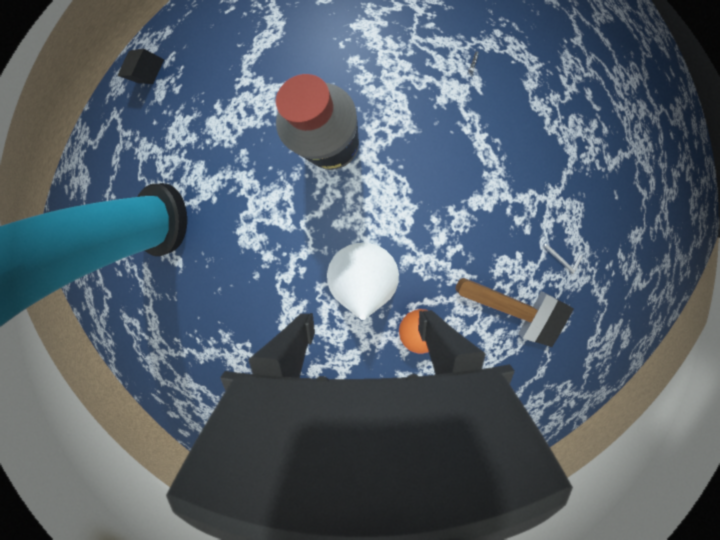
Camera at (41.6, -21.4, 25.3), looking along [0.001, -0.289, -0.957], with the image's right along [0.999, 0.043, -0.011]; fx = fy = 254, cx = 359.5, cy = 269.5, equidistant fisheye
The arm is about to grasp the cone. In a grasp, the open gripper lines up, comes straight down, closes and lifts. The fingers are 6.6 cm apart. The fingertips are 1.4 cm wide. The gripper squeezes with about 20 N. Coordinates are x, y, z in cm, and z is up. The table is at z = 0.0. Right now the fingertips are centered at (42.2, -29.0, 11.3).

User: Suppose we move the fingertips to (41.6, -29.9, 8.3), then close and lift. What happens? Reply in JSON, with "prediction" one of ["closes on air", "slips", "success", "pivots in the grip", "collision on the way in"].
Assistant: {"prediction": "success"}
